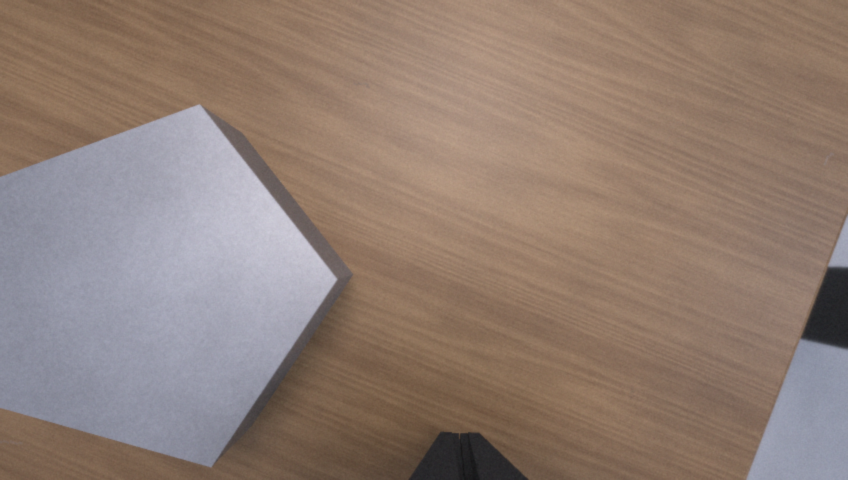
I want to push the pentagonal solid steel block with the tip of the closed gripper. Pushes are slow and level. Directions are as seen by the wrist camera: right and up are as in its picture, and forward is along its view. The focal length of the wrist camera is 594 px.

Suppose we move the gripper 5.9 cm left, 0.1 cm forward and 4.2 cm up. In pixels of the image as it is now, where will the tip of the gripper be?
(213, 264)

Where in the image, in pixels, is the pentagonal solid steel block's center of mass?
(175, 283)

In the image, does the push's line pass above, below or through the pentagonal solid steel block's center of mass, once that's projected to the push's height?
Above it

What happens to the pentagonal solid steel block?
It slides, and turns counterclockwise by about 10° (seen from above).
